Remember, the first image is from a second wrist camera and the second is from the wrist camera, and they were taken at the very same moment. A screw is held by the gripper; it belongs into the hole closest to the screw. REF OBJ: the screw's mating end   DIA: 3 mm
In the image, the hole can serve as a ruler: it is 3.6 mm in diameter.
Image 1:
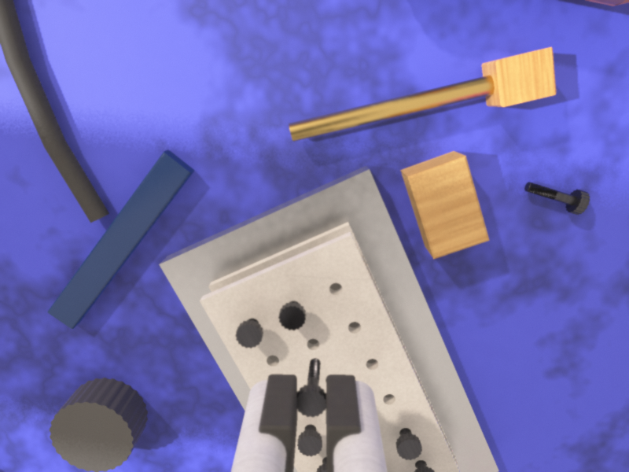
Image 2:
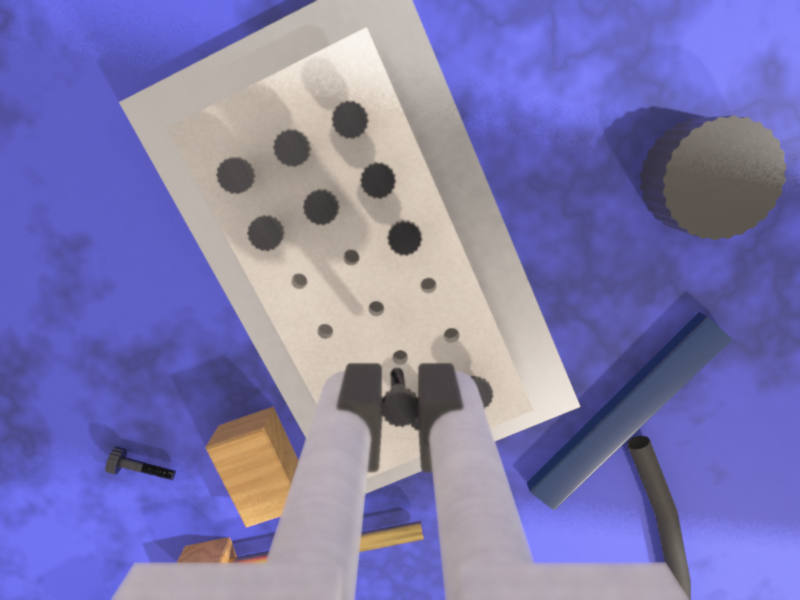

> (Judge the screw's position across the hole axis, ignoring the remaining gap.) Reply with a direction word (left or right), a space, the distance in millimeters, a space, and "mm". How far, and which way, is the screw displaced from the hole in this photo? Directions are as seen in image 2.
left 0.7 mm
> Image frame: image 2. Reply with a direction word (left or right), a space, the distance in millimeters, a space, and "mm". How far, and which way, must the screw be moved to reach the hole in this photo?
right 0.7 mm
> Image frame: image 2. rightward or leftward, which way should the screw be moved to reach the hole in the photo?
rightward
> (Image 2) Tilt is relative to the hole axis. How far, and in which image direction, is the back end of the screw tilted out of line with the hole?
2° to the right
